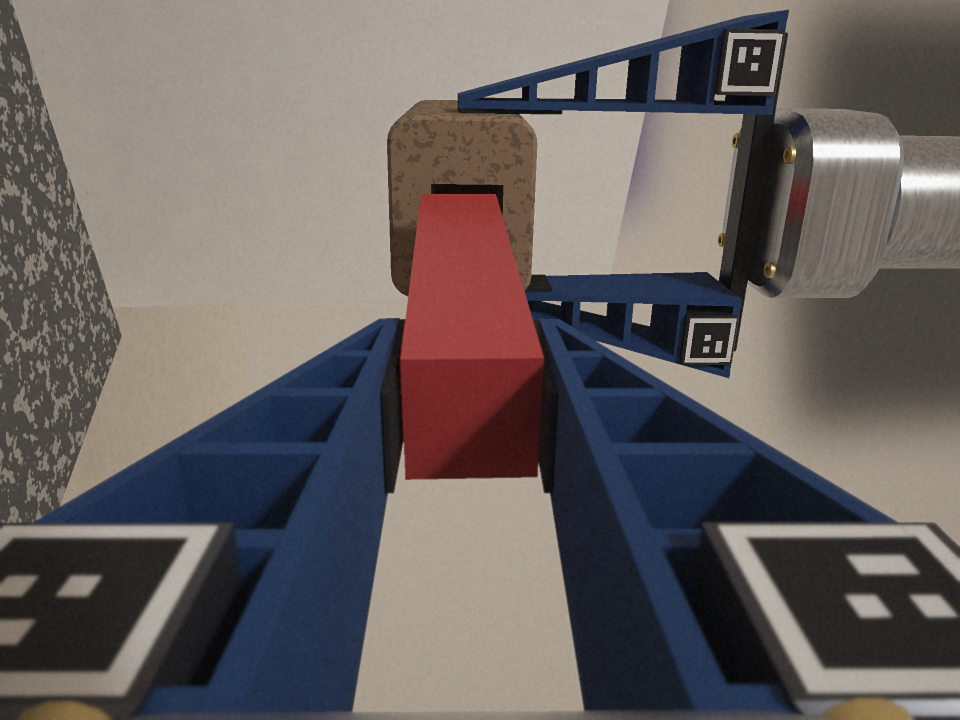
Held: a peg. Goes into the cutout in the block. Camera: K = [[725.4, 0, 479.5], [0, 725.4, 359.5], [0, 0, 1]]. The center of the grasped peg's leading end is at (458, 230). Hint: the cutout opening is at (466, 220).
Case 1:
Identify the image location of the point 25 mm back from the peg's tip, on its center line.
(460, 257)
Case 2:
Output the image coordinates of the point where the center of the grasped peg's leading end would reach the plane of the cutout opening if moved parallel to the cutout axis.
(458, 222)
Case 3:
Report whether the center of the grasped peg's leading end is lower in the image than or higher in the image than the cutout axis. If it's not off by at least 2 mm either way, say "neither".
neither
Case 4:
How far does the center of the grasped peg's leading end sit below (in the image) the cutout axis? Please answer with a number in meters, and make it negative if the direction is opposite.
0.001
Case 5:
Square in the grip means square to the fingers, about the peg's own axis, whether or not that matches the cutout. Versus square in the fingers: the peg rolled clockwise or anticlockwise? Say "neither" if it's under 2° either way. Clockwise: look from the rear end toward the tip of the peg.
neither
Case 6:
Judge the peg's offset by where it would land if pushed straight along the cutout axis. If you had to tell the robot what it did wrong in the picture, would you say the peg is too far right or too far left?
I'd say it's too far left.
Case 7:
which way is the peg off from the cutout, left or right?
left
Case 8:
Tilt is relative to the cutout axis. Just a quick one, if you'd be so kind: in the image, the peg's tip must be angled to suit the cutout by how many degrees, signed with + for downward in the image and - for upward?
+3°
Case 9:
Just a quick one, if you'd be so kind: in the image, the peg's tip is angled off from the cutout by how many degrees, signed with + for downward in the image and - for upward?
-3°
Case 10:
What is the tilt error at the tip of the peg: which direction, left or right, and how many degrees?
Left, 2°
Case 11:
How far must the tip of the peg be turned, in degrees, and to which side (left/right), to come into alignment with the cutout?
2 degrees, right
